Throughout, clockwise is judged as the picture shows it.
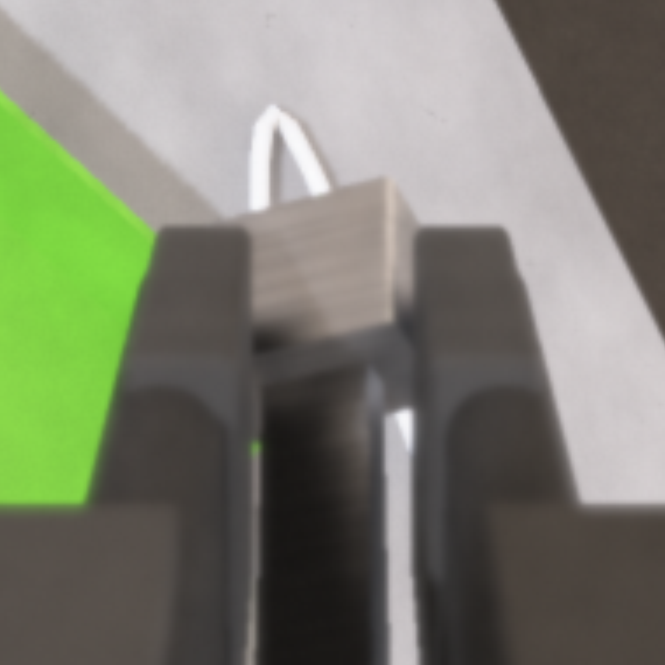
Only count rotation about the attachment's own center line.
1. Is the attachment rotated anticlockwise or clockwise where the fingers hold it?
Anticlockwise
